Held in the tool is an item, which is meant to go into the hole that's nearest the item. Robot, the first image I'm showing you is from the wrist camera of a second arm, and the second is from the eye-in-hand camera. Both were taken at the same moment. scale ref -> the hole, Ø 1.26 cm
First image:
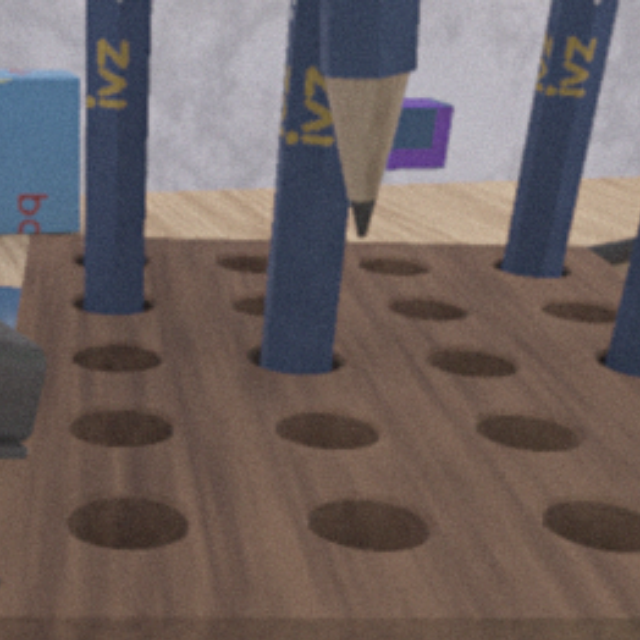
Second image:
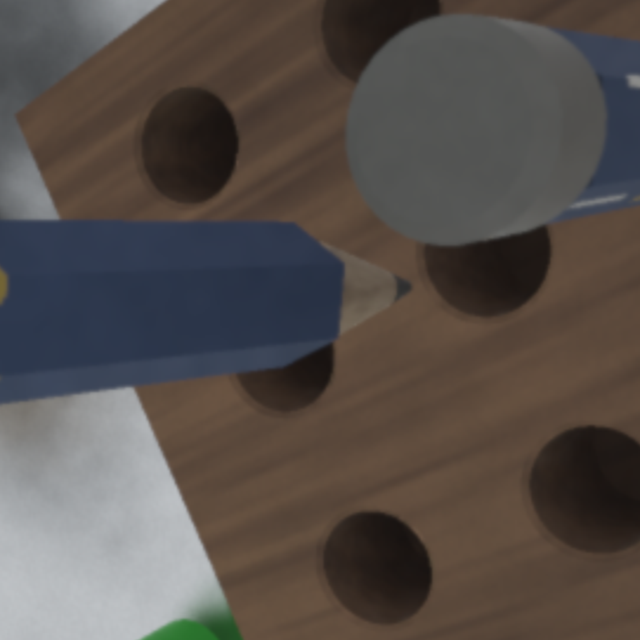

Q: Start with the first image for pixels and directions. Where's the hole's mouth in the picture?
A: [327, 427]

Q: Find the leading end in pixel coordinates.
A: [361, 236]

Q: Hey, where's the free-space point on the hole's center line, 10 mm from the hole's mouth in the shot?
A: [336, 347]

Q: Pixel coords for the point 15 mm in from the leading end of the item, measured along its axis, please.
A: [366, 95]

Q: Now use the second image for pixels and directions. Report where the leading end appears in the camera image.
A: [406, 287]

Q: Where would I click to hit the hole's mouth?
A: [483, 252]

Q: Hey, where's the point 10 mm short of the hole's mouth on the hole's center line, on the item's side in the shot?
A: [443, 262]

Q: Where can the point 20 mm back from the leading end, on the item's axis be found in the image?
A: [268, 296]

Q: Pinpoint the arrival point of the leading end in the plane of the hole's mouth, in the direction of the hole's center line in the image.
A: [502, 263]

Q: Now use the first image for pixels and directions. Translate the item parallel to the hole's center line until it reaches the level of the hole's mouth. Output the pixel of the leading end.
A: [338, 423]

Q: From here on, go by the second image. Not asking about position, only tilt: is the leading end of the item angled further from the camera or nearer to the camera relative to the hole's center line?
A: Nearer

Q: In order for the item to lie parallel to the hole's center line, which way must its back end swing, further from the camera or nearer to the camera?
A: Nearer

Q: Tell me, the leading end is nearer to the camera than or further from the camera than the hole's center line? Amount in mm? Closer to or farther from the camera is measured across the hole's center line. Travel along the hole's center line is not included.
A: 1.6 mm nearer

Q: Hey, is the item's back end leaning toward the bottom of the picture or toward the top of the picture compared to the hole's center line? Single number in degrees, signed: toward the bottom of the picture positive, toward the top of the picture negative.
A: -5

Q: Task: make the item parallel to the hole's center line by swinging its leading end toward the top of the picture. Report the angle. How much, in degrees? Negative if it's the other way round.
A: 5

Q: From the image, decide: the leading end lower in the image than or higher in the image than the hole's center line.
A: Lower

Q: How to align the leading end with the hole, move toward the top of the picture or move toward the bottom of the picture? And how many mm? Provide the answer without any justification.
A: 1.4 mm up
